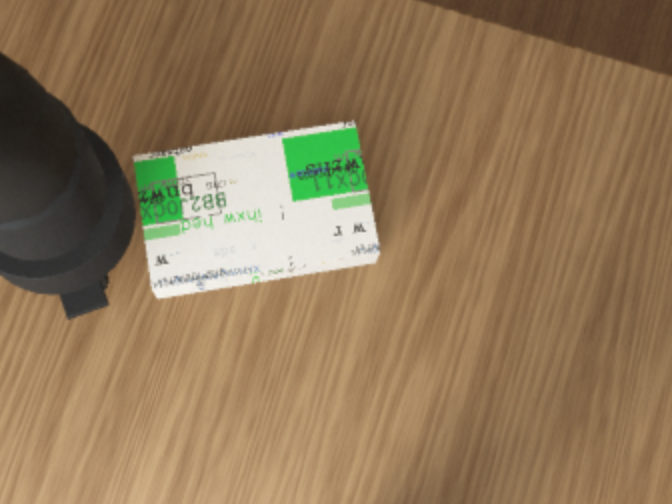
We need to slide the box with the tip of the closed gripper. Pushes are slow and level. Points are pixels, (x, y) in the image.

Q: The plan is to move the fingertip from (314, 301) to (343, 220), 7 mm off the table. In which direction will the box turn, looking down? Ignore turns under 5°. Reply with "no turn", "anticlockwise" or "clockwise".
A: anticlockwise
